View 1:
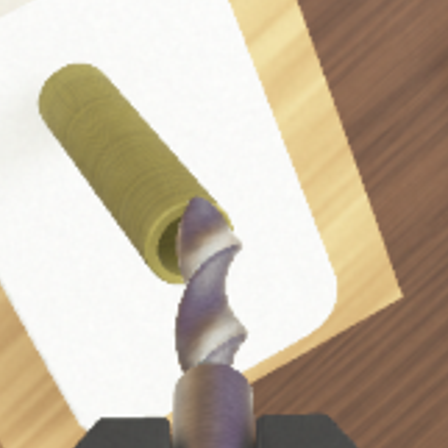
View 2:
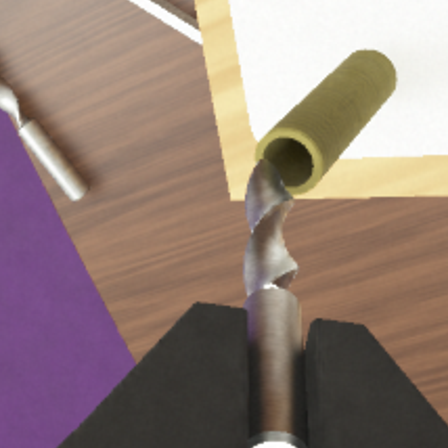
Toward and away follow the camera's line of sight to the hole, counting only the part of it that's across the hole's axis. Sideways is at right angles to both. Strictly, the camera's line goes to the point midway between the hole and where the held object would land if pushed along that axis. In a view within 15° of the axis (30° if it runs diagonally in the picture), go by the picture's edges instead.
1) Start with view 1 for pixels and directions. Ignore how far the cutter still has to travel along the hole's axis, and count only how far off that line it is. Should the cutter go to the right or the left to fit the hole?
It should go to the left.
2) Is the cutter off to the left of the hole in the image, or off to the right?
It's off to the right.
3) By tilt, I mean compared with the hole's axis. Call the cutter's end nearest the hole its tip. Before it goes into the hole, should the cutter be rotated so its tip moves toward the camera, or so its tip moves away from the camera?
It should be rotated so its tip moves toward the camera.
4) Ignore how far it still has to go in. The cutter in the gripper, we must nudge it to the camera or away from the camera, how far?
Away from the camera, 2 mm.
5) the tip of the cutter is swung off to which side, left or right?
right
